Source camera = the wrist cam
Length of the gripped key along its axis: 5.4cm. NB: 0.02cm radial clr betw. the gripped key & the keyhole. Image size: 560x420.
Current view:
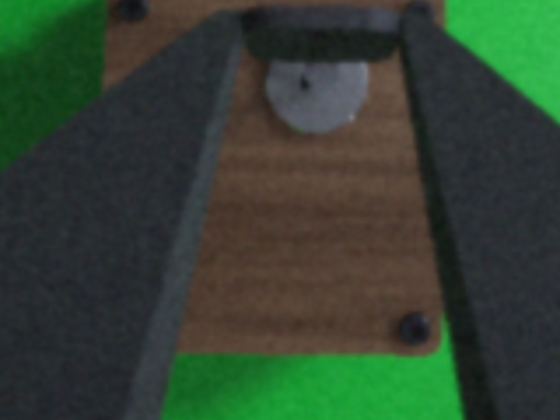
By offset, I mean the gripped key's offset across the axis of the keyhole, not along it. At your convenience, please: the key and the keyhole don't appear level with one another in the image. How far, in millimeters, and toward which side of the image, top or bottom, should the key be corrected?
Toward the top, 1.1 mm
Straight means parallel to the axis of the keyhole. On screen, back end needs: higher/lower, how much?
Lower, 16°
